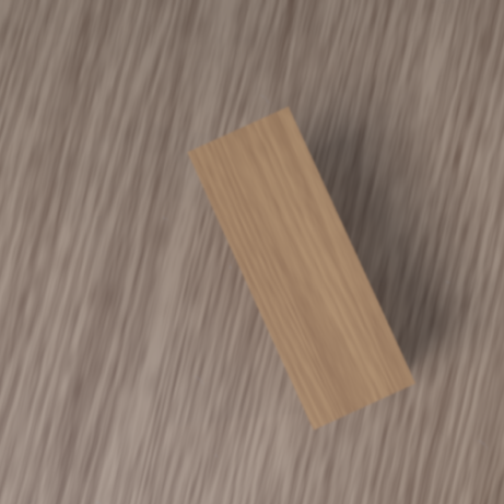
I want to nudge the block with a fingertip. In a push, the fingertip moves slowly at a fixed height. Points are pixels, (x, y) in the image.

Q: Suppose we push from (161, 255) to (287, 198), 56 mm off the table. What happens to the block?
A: It slides, and turns clockwise by about 25° (seen from above).
